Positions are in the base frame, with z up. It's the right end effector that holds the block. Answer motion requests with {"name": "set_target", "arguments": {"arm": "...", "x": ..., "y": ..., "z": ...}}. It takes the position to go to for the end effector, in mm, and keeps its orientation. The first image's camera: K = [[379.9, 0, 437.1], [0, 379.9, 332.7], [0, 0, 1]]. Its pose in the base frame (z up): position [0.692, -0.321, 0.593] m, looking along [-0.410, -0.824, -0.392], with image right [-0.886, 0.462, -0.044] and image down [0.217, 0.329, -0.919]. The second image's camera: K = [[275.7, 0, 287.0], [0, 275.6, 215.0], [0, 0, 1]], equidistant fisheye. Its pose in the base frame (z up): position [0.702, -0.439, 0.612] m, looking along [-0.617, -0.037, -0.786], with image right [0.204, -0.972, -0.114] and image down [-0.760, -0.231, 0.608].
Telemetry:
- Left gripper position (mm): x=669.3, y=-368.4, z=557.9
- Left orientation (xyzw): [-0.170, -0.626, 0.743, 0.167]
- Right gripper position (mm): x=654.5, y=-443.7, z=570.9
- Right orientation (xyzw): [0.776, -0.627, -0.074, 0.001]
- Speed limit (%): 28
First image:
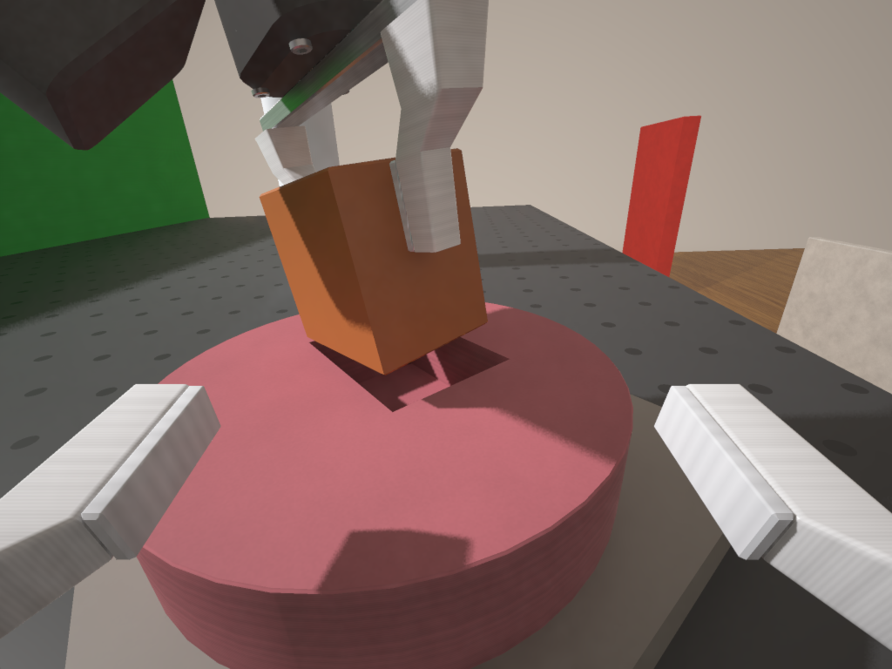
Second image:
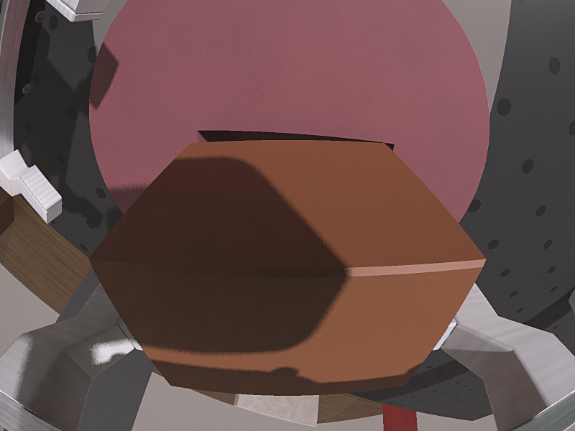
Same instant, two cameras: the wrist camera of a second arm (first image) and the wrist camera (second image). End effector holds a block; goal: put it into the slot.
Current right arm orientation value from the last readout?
[0.776, -0.627, -0.074, 0.001]
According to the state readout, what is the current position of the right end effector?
x=654.5, y=-443.7, z=570.9
